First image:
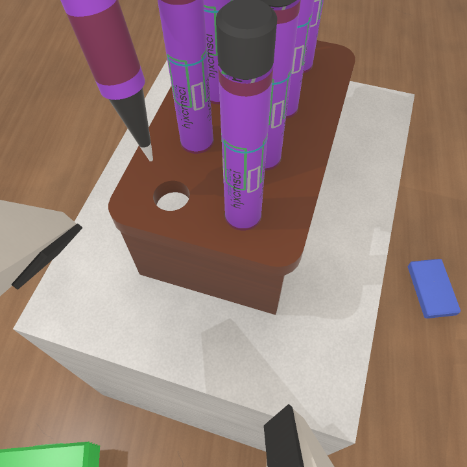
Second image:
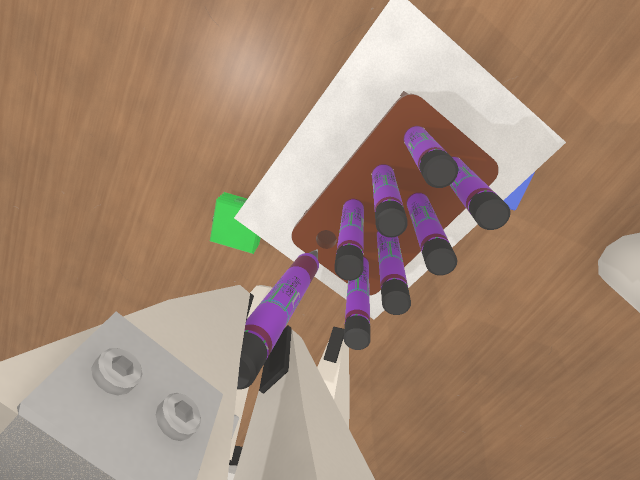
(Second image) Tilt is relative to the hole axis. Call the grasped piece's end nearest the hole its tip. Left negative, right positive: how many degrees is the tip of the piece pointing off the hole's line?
6.3°
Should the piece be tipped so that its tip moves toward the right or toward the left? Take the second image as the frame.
Its tip should move toward the left.
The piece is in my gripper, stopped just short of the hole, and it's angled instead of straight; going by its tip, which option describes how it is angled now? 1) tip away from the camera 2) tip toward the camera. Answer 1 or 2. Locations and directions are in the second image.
1
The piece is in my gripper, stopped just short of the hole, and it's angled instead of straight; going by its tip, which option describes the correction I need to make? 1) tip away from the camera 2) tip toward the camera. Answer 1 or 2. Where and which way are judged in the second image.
2
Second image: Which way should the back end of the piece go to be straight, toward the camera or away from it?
Away from the camera, by 8.9°.
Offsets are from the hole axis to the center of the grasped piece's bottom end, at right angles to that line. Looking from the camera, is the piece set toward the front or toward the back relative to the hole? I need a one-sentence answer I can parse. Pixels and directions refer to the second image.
It is set toward the front.
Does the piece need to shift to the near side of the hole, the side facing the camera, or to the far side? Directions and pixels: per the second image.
far
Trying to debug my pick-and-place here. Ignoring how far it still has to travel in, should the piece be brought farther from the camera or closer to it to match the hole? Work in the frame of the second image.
Farther
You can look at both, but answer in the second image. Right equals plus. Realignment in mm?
3 mm
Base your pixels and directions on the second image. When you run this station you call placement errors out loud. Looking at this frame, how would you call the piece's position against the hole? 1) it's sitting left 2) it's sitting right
1
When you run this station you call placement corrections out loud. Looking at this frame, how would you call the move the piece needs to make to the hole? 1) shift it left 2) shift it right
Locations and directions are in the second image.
2
